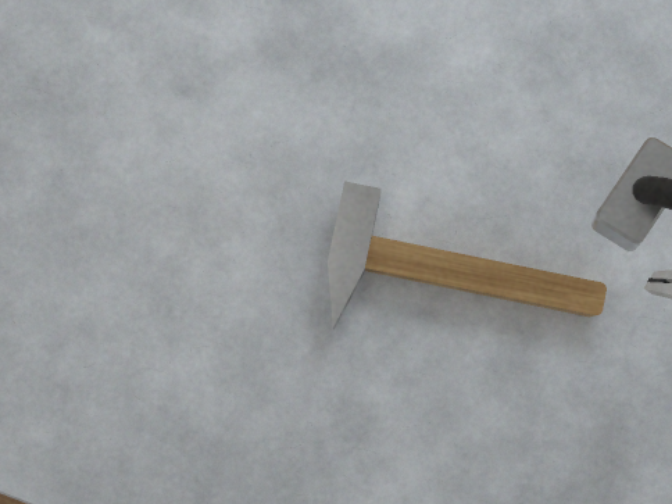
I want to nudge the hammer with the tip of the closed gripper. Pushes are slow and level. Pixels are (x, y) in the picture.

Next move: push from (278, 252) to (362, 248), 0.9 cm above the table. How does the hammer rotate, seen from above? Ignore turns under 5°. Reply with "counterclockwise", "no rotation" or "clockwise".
no rotation
